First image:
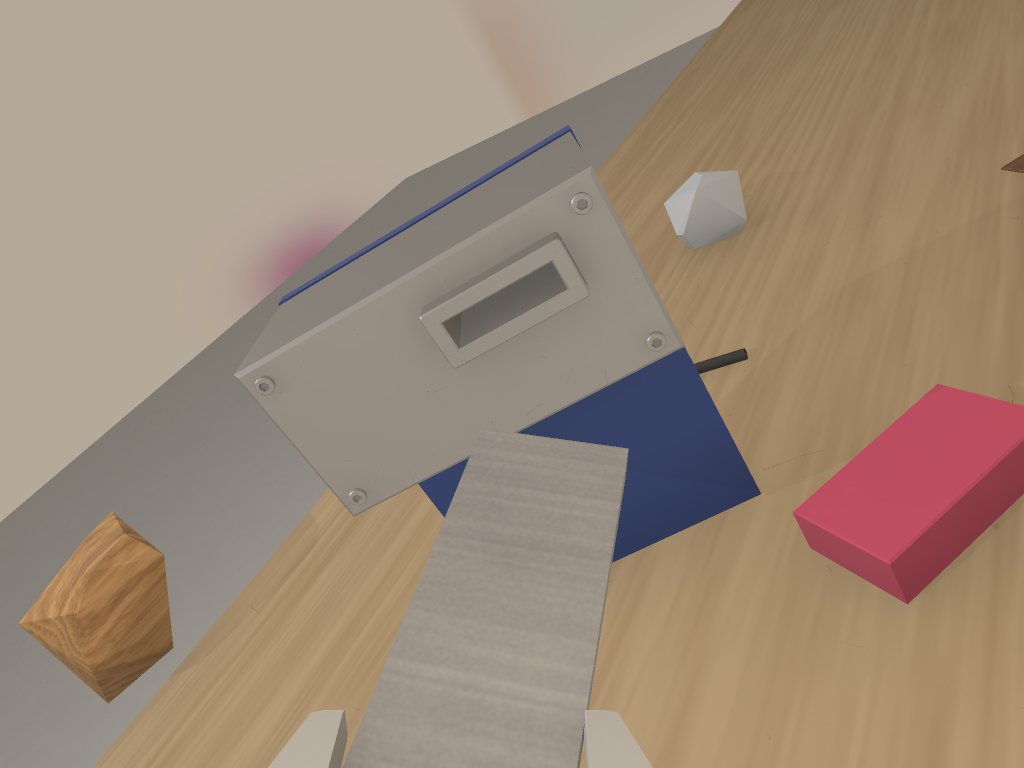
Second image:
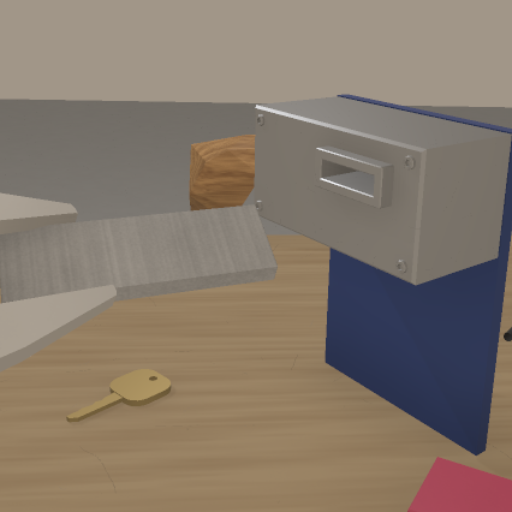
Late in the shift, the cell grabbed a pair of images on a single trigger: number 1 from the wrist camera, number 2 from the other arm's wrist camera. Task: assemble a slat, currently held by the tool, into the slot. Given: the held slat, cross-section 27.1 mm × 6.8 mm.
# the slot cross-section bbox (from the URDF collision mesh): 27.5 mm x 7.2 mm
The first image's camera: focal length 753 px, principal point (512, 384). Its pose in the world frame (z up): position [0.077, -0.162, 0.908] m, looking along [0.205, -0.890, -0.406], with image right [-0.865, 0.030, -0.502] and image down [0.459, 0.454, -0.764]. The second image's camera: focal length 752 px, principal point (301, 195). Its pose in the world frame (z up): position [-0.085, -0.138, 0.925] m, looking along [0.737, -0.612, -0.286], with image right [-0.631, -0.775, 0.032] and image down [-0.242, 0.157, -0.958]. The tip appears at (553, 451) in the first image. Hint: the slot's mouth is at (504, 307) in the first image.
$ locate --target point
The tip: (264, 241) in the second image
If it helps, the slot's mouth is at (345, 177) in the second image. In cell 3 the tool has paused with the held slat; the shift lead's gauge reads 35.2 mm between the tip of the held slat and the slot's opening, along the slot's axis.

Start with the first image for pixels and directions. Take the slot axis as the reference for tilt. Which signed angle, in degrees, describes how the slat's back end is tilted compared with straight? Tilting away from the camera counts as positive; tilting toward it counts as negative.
+8°
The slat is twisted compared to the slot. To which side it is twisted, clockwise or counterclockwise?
Clockwise
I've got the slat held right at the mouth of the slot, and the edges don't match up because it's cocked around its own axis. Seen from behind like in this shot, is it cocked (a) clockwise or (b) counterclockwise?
a
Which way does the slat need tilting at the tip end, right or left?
Left
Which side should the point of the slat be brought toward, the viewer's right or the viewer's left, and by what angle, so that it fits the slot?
The viewer's left, 16°
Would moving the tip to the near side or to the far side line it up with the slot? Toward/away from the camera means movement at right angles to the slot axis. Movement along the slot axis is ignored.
Near side
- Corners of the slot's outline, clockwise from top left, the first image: (441, 324), (551, 262), (567, 289), (459, 349)
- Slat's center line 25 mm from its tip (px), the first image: (524, 554)
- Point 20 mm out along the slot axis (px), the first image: (506, 344)
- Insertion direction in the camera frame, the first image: [-0.03, -0.45, 0.89]
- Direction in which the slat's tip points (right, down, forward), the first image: [0.23, -0.58, 0.78]
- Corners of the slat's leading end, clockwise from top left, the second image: (255, 204), (278, 266), (274, 279), (252, 217)
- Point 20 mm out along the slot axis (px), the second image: (302, 185)
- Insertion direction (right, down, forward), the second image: [0.78, -0.16, 0.61]
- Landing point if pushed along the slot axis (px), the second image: (343, 222)
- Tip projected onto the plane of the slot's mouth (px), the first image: (541, 368)
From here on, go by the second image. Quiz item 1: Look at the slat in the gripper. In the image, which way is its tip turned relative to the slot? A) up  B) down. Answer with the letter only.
B
